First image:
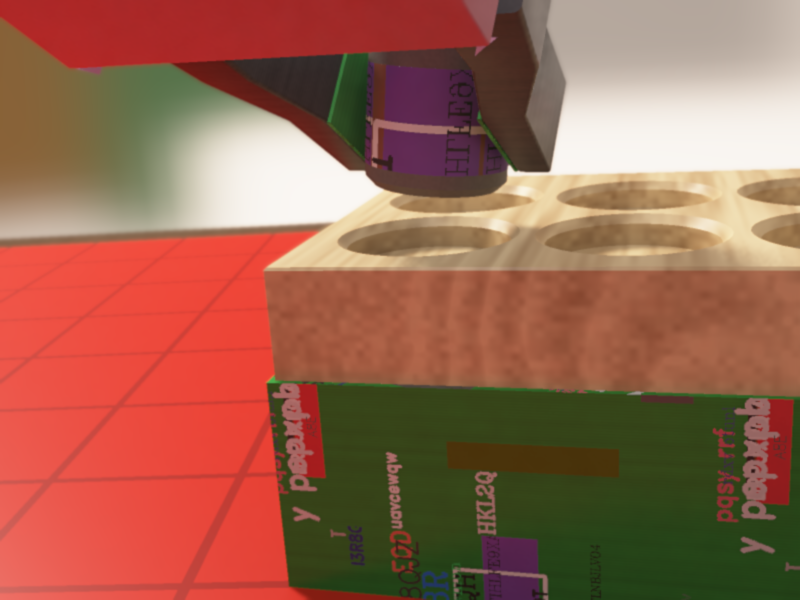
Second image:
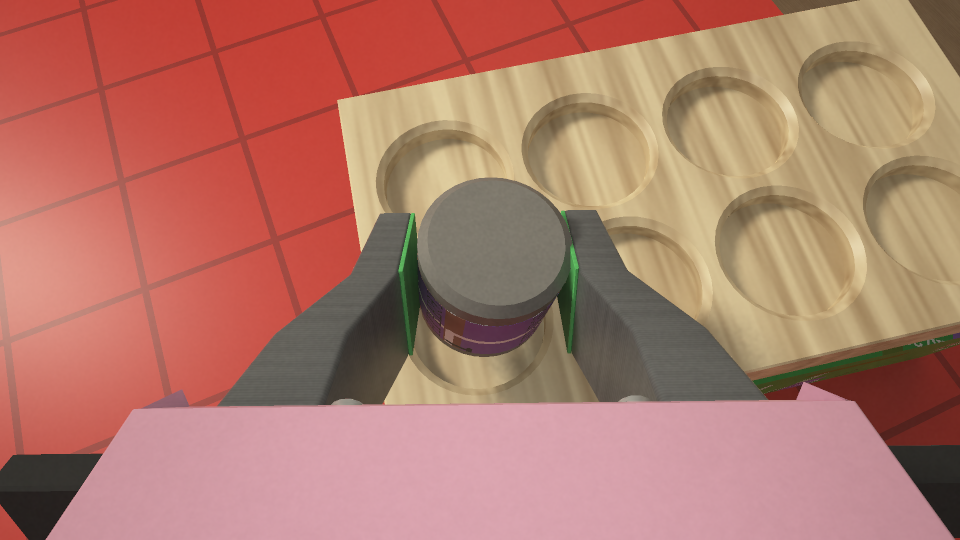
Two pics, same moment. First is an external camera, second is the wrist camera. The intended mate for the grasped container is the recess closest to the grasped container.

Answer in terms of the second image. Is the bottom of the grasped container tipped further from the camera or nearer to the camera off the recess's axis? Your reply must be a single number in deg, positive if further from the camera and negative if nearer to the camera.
-0.9

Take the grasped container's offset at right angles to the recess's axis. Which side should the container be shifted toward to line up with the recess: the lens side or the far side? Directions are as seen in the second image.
the lens side

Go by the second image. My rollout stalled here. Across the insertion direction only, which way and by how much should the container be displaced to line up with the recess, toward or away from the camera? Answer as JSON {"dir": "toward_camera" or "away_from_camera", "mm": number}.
{"dir": "toward_camera", "mm": 2.0}

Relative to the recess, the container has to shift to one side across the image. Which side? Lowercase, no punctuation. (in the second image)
left

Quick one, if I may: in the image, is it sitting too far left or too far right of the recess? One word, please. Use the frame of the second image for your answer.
right

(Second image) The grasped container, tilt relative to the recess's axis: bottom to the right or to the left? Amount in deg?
left, 6.3°

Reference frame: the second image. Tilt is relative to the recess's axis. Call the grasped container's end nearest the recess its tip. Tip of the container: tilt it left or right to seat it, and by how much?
Right by 6.3°
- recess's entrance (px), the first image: (428, 234)
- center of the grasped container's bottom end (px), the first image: (435, 185)
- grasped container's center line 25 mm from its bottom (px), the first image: (441, 69)
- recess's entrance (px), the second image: (477, 318)
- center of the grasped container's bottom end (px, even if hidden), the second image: (481, 297)
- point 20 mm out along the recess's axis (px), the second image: (474, 293)
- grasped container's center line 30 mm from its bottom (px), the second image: (495, 246)
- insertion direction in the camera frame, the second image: [0.02, 0.37, 0.93]
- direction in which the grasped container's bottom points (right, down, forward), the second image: [-0.09, 0.39, 0.92]
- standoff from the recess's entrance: 10.7 mm
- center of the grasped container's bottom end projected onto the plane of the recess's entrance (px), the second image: (482, 310)
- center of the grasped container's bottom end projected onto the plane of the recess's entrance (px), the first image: (438, 232)

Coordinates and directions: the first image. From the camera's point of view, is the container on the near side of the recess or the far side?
The far side.

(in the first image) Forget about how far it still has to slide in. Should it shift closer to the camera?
Yes
